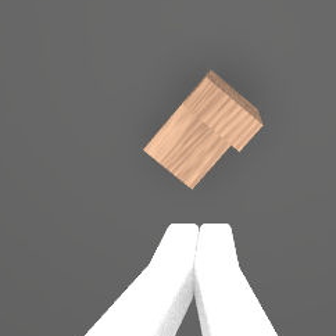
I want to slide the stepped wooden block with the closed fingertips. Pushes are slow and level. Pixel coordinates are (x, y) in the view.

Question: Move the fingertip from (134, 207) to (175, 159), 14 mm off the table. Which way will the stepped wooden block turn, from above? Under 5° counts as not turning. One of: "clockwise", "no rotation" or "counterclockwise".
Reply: no rotation
